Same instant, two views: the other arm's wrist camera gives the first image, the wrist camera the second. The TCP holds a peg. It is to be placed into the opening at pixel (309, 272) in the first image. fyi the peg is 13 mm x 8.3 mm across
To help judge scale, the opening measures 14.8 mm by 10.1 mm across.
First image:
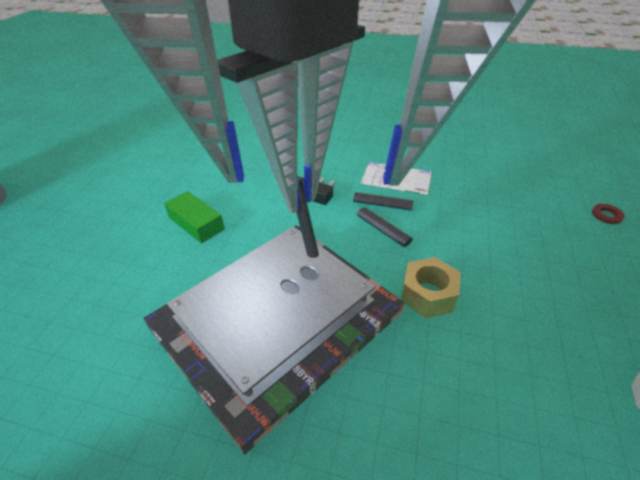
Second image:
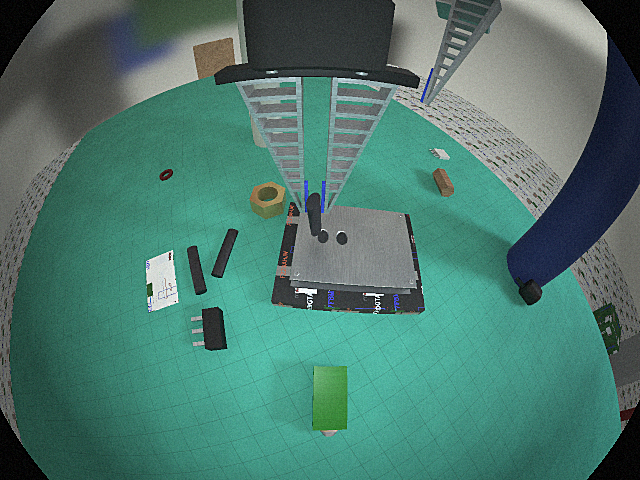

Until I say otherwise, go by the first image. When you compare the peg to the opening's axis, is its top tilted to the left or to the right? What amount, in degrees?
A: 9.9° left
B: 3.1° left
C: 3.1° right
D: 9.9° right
A
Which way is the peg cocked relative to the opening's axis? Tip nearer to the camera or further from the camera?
Nearer
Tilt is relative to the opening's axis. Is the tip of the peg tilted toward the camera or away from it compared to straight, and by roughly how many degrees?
Toward the camera, 15.7°
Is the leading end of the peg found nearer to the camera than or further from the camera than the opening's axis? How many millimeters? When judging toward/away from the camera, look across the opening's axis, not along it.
Further, 6 mm
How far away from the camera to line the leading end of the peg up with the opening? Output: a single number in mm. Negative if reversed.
-6
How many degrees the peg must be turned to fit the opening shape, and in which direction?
19.1° counterclockwise
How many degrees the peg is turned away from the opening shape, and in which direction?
19.1° clockwise
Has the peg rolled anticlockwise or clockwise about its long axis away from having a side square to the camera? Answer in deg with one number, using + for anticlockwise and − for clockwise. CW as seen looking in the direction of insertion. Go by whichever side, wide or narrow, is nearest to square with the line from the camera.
+14.9
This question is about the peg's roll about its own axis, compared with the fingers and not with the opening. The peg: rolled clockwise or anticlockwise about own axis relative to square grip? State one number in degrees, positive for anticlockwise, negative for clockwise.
-23.1
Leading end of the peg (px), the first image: (312,253)
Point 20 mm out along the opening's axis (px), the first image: (308,253)
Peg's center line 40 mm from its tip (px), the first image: (300,202)
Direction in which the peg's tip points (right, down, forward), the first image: [0.20, 0.87, 0.46]
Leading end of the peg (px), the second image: (316,229)
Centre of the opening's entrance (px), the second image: (322,236)
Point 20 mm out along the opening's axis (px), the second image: (324,222)
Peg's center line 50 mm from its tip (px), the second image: (313,205)
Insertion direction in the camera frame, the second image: [-0.05, 0.55, 0.83]
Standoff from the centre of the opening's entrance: 12 mm
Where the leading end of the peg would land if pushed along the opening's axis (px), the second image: (315,237)
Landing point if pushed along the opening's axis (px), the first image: (313,266)
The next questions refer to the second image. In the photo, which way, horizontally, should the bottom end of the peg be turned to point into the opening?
Left
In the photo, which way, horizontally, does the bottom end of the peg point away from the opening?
Right
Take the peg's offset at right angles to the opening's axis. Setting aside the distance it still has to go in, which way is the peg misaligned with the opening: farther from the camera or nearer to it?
Nearer
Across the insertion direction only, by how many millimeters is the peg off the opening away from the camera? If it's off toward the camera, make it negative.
-3 mm
